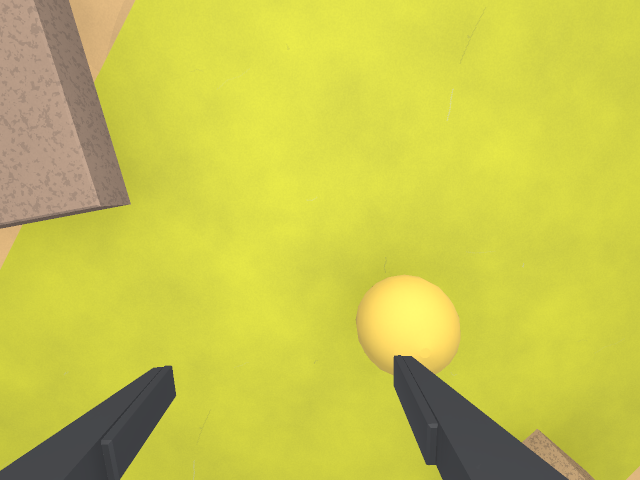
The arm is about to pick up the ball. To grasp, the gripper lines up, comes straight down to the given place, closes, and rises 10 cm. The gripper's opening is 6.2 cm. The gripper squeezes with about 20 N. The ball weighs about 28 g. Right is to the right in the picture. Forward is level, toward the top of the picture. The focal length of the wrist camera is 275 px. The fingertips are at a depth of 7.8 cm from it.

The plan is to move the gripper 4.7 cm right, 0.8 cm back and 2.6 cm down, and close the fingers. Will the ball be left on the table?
Yes.

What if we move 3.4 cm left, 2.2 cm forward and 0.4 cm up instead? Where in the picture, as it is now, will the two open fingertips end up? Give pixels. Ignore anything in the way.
[22, 315] and [268, 305]

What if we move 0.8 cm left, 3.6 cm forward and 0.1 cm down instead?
[130, 253] and [367, 244]
